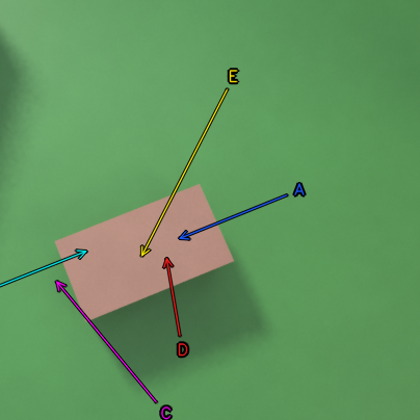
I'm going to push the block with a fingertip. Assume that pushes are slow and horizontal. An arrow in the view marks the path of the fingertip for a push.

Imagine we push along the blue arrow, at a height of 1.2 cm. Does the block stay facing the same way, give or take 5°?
Yes

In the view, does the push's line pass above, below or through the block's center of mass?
Through it

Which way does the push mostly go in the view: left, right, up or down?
left

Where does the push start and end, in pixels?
From (286, 195) to (180, 238)
